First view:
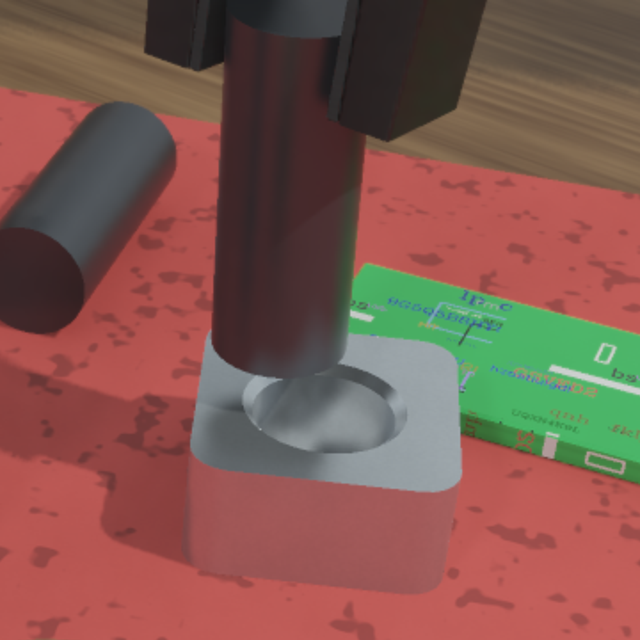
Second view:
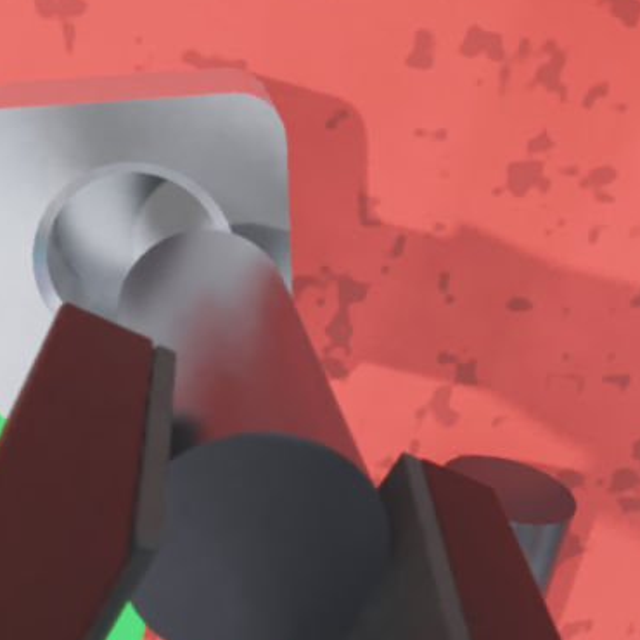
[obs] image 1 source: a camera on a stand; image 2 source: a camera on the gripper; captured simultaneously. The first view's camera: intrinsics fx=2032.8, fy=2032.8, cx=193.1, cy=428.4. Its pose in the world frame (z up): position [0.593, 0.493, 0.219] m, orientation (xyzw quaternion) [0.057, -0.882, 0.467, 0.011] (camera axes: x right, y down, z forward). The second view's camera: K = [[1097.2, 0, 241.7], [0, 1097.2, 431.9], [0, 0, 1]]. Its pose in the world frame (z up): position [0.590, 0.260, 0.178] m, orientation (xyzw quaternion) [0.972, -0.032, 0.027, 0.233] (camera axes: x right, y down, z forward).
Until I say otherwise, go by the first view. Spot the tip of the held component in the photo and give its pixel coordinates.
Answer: x=279, y=340
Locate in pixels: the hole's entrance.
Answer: x=324, y=405
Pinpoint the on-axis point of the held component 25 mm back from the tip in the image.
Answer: x=288, y=206
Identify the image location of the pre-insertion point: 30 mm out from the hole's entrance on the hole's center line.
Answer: x=345, y=245
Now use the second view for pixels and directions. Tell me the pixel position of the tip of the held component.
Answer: x=203, y=313
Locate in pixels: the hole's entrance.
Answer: x=134, y=263
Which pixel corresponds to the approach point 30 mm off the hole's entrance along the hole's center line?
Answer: x=129, y=349
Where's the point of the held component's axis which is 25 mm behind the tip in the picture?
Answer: x=220, y=391
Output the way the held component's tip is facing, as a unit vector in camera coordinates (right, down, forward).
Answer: [-0.10, -0.43, 0.90]
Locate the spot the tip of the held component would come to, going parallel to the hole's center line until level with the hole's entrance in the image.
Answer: x=201, y=291
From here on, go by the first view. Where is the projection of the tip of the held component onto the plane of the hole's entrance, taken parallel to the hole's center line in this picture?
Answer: x=274, y=385
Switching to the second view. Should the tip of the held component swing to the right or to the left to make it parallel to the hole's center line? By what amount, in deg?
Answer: Right, 2 degrees
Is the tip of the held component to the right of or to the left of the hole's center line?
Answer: Right
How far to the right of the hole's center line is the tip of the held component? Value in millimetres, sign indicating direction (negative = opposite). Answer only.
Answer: 9
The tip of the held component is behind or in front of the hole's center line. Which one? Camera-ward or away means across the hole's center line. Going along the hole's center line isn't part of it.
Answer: Behind
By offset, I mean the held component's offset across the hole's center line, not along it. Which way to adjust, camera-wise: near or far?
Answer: Near.
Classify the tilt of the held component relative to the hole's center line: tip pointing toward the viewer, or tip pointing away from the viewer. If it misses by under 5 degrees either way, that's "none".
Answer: none
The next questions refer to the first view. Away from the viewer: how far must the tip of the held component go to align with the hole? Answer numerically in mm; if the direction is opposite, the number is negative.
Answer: -4
